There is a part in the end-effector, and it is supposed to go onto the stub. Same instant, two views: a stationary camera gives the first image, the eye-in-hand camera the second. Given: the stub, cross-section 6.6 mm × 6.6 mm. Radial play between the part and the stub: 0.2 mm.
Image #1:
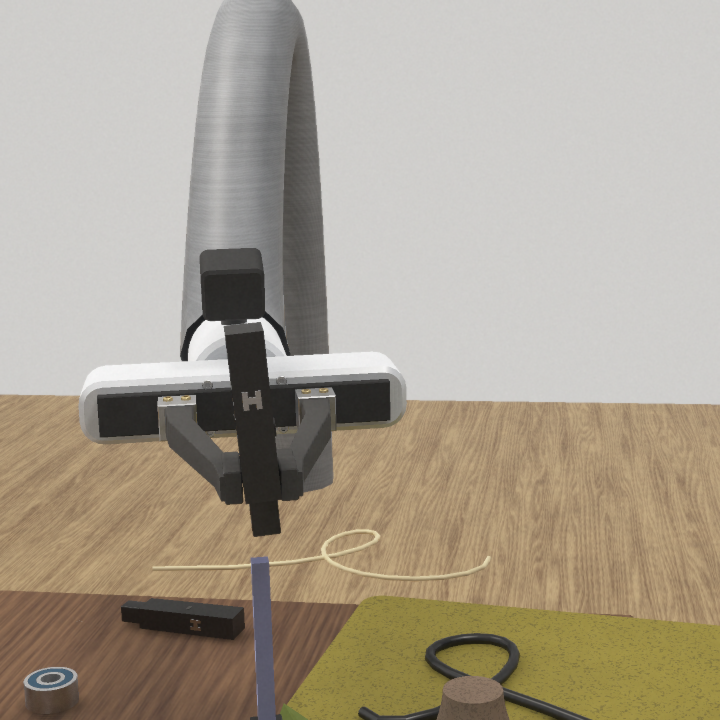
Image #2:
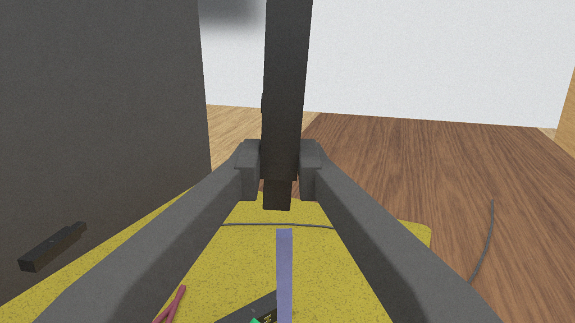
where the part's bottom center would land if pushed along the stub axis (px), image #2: (276, 230)
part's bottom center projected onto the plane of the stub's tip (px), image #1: (267, 561)
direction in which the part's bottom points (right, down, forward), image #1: [0.09, 0.97, 0.22]
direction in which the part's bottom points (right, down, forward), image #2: [-0.07, 0.93, 0.36]
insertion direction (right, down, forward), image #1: [0.03, 0.98, 0.21]
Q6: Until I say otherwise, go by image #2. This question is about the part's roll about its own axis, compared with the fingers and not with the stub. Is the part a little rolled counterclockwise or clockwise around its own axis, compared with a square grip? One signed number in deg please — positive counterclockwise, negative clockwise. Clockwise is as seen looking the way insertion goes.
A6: 0
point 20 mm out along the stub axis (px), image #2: (283, 187)
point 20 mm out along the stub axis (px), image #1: (257, 509)
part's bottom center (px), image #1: (266, 530)
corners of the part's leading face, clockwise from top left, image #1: (251, 528), (279, 524), (281, 533), (253, 537)
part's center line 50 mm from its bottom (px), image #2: (284, 75)
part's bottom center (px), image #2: (276, 204)
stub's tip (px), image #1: (259, 560)
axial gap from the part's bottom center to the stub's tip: 12.1 mm
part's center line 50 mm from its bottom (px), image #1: (251, 403)
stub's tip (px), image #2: (284, 232)
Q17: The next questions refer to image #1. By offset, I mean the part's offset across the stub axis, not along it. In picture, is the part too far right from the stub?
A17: Yes
